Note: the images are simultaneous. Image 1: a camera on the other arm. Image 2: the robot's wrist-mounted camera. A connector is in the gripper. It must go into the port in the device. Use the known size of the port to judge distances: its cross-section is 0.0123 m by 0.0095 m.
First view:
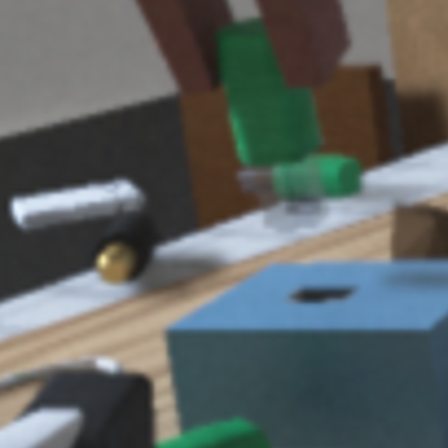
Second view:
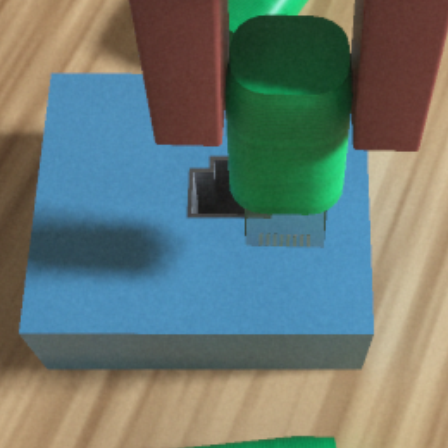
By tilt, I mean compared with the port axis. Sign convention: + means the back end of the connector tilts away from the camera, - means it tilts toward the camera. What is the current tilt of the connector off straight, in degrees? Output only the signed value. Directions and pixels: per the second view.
+9.7

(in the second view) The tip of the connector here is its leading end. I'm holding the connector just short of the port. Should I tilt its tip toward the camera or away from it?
Away from the camera.

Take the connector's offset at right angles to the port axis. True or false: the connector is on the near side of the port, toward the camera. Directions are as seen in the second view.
True

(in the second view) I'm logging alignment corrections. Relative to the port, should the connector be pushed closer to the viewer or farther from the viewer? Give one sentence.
It should be pushed farther from the viewer.

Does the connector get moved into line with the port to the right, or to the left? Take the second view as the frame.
left
